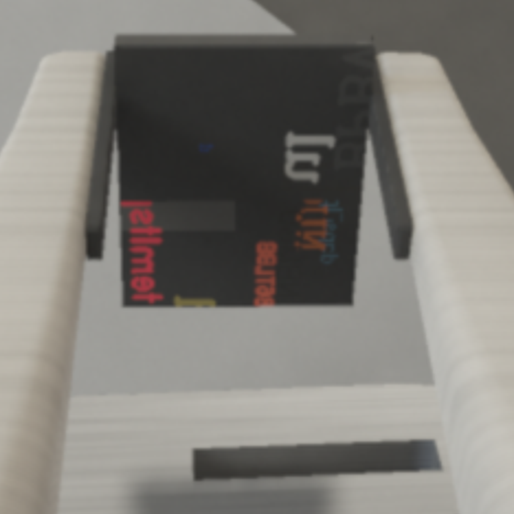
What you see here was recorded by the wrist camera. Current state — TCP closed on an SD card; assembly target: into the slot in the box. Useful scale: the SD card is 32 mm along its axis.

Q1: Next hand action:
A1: Shift the SD card 9.0 mm to the right and 7.3 mm nearer to the camera. Then push it straight in.
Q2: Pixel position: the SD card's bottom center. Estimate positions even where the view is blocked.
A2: (237, 301)
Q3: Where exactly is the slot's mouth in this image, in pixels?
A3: (316, 459)
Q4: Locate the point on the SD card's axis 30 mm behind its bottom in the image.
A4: (244, 57)
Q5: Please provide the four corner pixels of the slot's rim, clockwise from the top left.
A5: (191, 448), (434, 438), (443, 470), (192, 480)
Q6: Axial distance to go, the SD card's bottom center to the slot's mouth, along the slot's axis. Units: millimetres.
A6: 13.8 mm
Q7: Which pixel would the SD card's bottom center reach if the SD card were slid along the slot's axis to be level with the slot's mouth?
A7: (235, 396)
